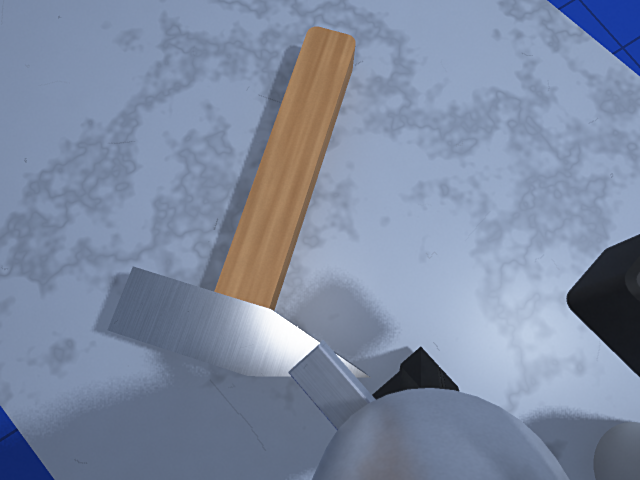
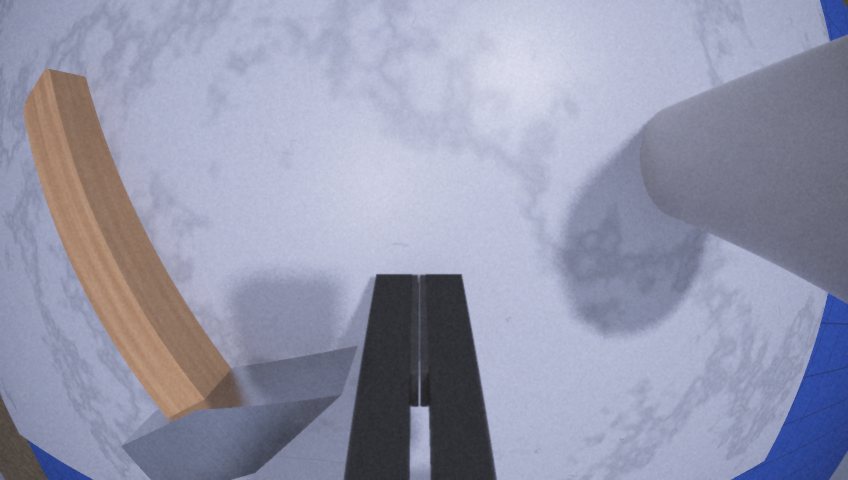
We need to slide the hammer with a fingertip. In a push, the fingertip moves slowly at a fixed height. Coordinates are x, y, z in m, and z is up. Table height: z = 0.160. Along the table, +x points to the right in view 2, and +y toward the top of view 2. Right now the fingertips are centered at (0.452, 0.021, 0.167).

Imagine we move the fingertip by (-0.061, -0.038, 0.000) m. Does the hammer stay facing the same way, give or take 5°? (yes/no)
no

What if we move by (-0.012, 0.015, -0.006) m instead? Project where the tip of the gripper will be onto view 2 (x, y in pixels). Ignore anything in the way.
(383, 242)

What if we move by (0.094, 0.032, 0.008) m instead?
(686, 202)

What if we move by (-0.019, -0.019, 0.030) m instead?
(349, 393)
